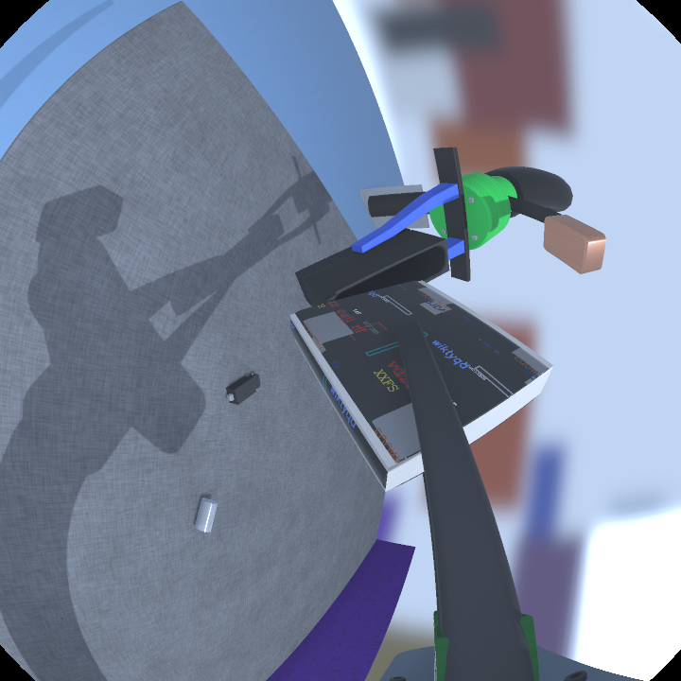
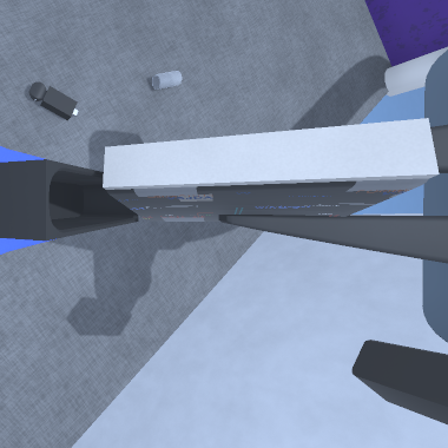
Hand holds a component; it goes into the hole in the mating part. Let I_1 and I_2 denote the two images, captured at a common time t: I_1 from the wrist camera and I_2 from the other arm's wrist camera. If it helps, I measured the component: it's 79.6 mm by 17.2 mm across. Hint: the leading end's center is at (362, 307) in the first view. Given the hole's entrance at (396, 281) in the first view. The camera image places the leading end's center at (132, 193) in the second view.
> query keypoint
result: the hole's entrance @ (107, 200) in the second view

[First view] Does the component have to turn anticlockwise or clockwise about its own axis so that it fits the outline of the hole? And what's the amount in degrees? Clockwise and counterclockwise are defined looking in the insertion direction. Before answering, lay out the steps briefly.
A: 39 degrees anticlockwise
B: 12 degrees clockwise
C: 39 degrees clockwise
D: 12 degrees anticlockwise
Across its leading end, its midline runs from (290, 328) to (421, 292)
Matched to the hole, that would run from (295, 341) to (420, 279)
So it's rolled about 12° clockwise
Answer: D
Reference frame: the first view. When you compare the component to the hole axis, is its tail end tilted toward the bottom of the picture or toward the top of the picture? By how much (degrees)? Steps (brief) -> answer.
Leading end at (362, 307)
50 mm back along its center line: (419, 359)
If it were straight, that would be at (424, 354)
The difference has a component of 6.9 px toward the bottom of the picture
At about 2.44 px/mm, that's 6.9 / 2.44 = 2.8 mm
Its tail end leans asin(2.8 / 50) = 3° that way, so its leading end points toward the top of the picture
Answer: 3 degrees down
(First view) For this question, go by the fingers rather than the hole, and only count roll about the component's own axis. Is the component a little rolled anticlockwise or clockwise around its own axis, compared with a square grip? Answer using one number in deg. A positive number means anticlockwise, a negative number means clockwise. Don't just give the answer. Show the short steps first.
Across its leading end, its midline runs from (290, 328) to (421, 292)
Square in the fingers, that would run from (295, 342) to (420, 279)
So it's rolled about 12° clockwise
Answer: -12
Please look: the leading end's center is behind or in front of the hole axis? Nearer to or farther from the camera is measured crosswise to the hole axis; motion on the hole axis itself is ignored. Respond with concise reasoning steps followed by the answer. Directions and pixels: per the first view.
The first view: leading end at (362, 307), hole at (396, 281)
The second view: leading end at (132, 193), hole at (107, 200)
Let g be the gap along the axis, d the offset away from the first view's camera, and s the offset downward in the first view
s ≈ 22.3 mm
In the first view it looks -9.9 mm out along the axis: 0.67 g + 0.74 d - 0.08 s = -9.9
In the second view it looks 12.3 mm out along the axis: 0.92 g - 0.24 d + 0.31 s = 12.3
Solving: g = 2.4 mm, d = -13.2 mm
Answer: In front
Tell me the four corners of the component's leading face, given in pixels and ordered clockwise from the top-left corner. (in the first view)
(287, 313), (422, 278), (420, 304), (293, 342)
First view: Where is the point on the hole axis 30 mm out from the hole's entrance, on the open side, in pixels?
(432, 300)
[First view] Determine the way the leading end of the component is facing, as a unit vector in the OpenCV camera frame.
[-0.41, -0.51, 0.75]
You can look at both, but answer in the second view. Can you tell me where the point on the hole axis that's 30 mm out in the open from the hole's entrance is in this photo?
(182, 200)
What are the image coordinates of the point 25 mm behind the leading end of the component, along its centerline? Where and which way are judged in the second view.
(186, 191)
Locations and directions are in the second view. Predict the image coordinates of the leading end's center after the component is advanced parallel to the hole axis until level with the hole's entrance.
(128, 193)
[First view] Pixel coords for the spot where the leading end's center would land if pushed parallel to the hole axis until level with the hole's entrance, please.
(360, 306)
